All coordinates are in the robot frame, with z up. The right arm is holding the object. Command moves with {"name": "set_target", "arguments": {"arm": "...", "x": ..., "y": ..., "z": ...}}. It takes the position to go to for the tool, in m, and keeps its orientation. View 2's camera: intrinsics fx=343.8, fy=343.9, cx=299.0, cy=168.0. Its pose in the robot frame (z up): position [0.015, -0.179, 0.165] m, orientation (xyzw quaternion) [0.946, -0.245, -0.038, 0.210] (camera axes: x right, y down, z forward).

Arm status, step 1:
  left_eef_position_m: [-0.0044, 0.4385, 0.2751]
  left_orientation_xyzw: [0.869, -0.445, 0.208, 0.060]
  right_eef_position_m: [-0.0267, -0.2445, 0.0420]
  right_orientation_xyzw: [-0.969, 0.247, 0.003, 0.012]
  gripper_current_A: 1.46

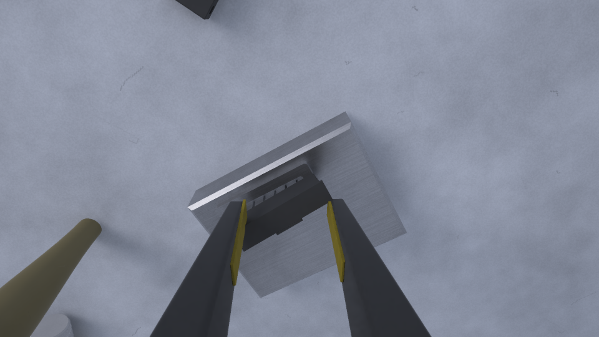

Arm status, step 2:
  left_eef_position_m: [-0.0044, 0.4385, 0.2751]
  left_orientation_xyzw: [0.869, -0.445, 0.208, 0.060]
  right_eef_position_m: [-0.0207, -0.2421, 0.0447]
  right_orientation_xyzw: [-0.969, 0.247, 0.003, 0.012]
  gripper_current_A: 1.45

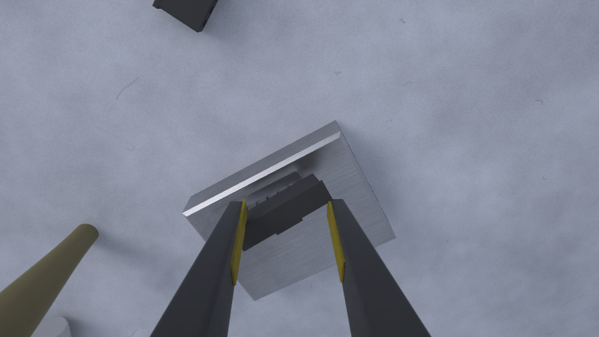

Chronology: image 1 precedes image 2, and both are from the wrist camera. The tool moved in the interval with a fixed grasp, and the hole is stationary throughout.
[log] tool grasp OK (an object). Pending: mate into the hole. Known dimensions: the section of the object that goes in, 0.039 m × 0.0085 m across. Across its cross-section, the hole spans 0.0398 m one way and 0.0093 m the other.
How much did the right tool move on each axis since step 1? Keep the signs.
[0.0060, 0.0024, 0.0027]
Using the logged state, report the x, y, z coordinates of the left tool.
[-0.0044, 0.4385, 0.2751]
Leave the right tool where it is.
{"name": "set_target", "arguments": {"arm": "right", "x": -0.0207, "y": -0.2421, "z": 0.0447}}
